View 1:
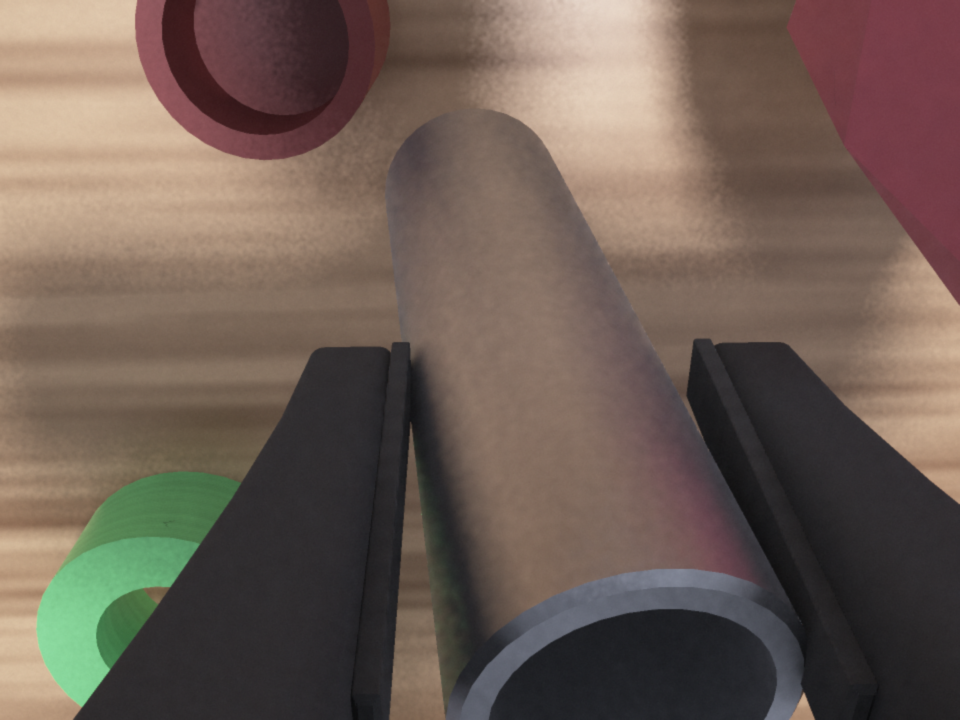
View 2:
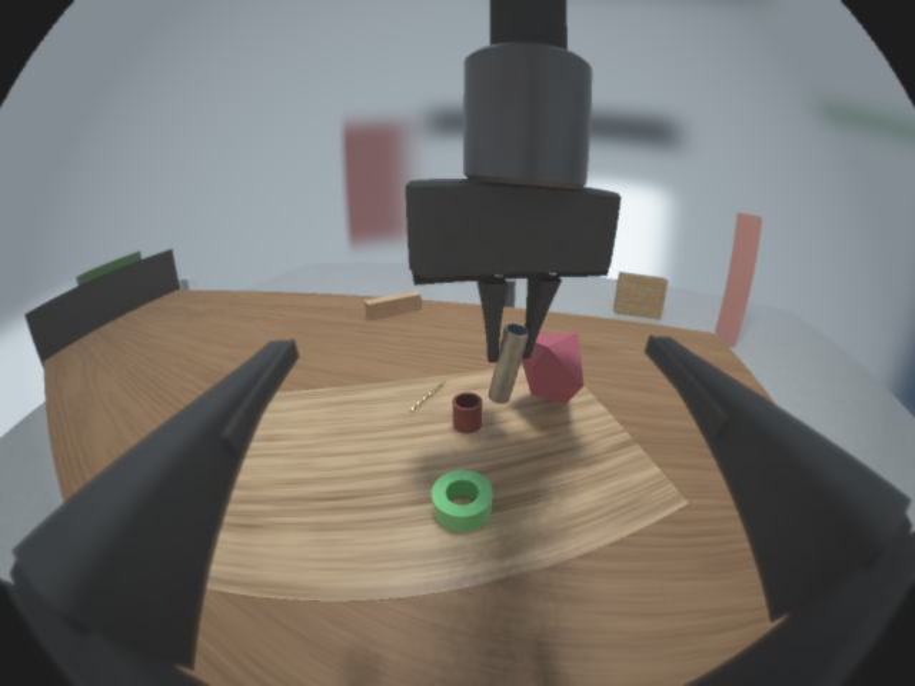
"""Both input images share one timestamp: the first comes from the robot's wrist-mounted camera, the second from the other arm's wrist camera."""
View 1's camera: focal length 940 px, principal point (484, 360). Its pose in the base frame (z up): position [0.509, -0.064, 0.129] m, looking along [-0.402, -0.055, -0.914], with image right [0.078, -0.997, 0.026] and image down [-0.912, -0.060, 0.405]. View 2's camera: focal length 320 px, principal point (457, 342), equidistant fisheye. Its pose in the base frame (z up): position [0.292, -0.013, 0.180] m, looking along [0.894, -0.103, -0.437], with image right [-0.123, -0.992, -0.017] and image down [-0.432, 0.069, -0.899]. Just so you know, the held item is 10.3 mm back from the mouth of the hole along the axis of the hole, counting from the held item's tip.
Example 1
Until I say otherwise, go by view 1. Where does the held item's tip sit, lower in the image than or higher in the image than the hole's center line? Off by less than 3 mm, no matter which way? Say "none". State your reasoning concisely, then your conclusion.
Tip at (471, 193), hole at (255, 41)
Gap along the axis ≈ 10.3 mm
Pushed straight in, it lands at (470, 170)
Its miss has a component of 130.5 px down in the image
Scale that way ≈ 9.64 px/mm
Offset = 130.5 / 9.64 = 13.5 mm
=> Lower
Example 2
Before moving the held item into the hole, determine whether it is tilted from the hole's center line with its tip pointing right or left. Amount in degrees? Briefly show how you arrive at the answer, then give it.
Tip at (471, 193)
50 mm back along its center line: (582, 549)
If it were straight, that would be at (486, 432)
The difference has a component of 101.3 px right
At about 18.82 px/mm, that's 101.3 / 18.82 = 5.4 mm
Its back end leans asin(5.4 / 50) = 6° that way, so its tip points left
=> 6 degrees left
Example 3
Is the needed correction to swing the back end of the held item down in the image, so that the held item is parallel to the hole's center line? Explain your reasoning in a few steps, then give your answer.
Tip at (471, 193)
50 mm back along its center line: (582, 549)
If it were straight, that would be at (486, 432)
The difference has a component of 127.3 px down in the image
At about 16.16 px/mm, that's 127.3 / 16.16 = 7.9 mm
Its back end leans asin(7.9 / 50) = 9° that way, so its tip points up in the image
=> No
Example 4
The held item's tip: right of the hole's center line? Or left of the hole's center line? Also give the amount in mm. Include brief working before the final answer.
Tip at (471, 193), hole at (255, 41)
Gap along the axis ≈ 10.3 mm
Pushed straight in, it lands at (470, 170)
Its miss has a component of 208.0 px right
Scale that way ≈ 9.44 px/mm
Offset = 208.0 / 9.44 = 22.0 mm
=> 22.0 mm right
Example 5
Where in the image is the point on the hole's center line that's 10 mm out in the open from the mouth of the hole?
(234, 51)
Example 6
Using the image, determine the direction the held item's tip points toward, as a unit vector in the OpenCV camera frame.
[-0.13, -0.54, 0.83]
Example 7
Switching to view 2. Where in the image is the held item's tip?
(499, 396)
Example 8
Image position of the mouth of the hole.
(467, 400)
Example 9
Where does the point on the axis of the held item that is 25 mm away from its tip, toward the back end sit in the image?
(505, 371)
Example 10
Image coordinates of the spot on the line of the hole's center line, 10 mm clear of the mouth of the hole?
(467, 390)
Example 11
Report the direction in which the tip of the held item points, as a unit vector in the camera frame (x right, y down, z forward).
[-0.12, 0.83, 0.55]
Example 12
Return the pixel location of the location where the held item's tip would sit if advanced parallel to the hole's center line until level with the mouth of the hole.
(498, 406)
